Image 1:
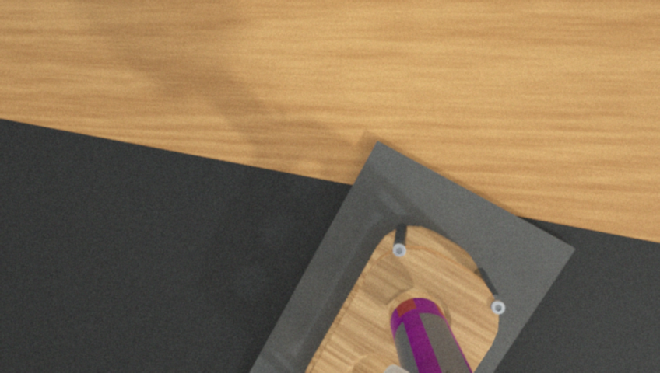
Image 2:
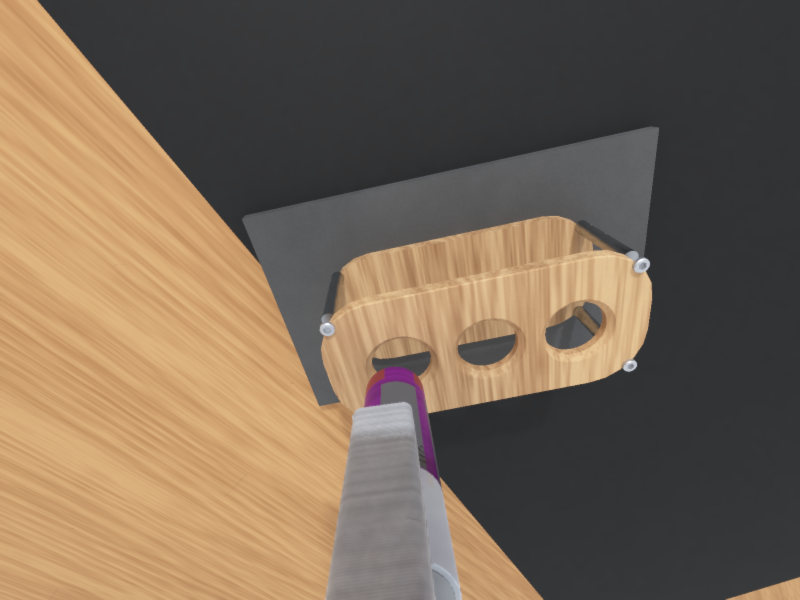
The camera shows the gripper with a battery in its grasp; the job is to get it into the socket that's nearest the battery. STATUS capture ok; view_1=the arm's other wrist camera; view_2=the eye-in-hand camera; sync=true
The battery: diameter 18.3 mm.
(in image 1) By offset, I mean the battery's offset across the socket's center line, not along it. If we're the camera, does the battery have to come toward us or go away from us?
away from us
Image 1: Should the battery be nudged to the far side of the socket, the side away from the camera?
Yes
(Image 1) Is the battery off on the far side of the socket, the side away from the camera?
No
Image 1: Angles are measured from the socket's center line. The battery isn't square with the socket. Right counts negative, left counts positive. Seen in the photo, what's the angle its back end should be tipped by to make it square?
10.6°
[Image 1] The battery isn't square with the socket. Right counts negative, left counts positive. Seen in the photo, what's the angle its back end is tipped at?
-10.6°
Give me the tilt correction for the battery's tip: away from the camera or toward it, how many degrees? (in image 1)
Away from the camera, 7.8°
